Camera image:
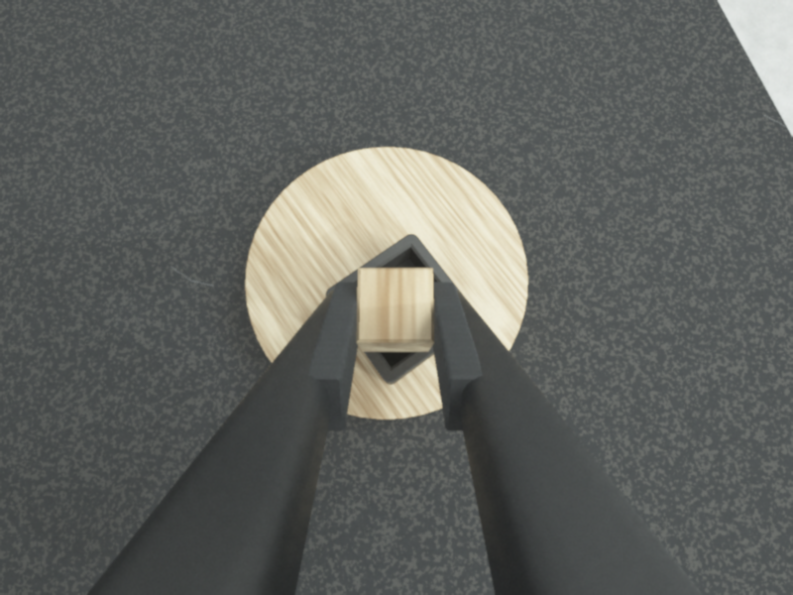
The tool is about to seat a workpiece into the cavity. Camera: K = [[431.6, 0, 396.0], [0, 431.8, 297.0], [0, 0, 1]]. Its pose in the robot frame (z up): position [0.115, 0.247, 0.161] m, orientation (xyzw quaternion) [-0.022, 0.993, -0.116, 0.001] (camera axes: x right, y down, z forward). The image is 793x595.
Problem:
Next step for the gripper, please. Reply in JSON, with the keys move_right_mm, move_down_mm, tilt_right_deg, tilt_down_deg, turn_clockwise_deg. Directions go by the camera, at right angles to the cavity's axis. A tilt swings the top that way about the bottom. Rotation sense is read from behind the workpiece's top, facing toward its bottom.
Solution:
{"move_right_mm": 1.7, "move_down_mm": -4.7, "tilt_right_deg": 0, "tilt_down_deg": 0, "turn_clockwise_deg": -36}
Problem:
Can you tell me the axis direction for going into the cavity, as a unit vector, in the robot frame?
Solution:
[0.00, 0.00, -1.00]
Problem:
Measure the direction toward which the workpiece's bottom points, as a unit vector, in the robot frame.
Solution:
[0.00, 0.00, -1.00]
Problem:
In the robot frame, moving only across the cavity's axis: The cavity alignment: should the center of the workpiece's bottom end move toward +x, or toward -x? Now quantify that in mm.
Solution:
1.4 mm -x
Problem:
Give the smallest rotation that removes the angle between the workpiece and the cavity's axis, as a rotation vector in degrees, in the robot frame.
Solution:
[0, 0, 0]
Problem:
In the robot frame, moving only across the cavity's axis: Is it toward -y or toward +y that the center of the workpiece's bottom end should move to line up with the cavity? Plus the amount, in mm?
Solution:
4.7 mm -y
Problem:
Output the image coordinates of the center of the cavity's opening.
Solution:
(401, 304)
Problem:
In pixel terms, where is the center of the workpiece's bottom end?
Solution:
(395, 319)
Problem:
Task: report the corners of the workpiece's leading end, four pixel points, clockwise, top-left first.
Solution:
(366, 291), (424, 291), (425, 349), (365, 349)
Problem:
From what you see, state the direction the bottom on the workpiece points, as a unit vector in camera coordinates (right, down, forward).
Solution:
[0.00, 0.23, 0.97]
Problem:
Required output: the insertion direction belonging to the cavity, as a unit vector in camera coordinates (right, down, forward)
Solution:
[0.00, 0.23, 0.97]
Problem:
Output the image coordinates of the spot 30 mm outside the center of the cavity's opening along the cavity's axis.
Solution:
(403, 274)
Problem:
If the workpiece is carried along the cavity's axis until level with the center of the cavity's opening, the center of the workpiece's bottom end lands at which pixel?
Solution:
(395, 320)
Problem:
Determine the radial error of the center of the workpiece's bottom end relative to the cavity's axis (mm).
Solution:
4.9
